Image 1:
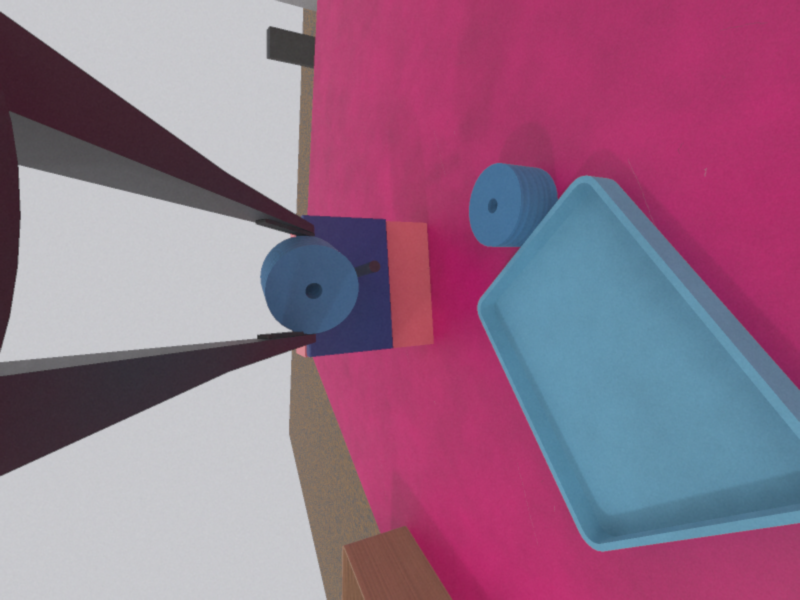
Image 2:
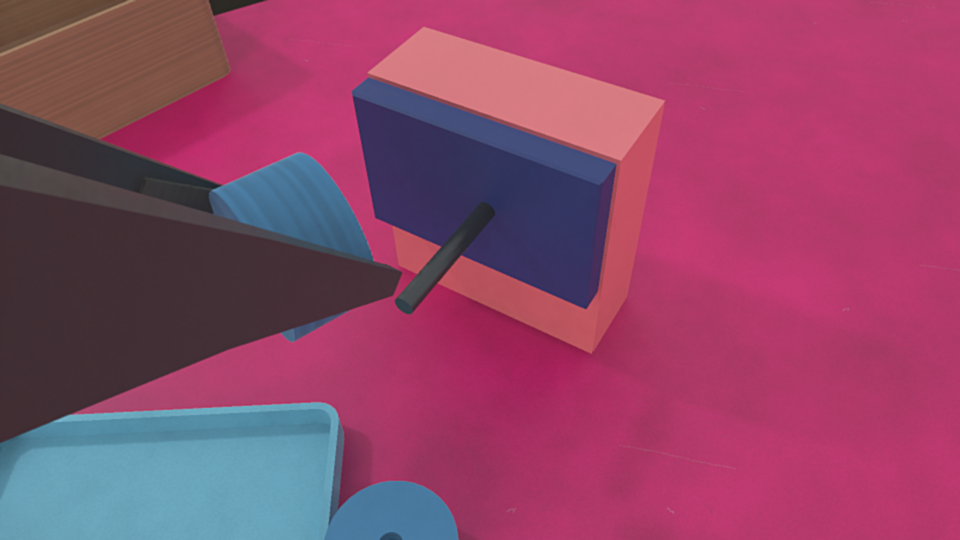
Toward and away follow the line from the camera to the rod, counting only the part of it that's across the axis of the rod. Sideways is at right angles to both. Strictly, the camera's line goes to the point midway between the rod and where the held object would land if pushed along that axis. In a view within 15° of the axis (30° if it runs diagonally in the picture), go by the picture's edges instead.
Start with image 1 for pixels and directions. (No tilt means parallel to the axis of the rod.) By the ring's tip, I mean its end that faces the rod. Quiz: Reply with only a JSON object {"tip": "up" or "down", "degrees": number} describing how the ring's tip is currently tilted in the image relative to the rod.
{"tip": "up", "degrees": 19.5}
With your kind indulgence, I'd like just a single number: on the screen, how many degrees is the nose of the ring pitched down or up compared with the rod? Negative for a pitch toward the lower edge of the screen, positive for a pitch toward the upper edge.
+19.5°
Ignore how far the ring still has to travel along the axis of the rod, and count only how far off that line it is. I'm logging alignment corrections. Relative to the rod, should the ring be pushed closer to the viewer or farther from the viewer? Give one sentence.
It should be pushed farther from the viewer.
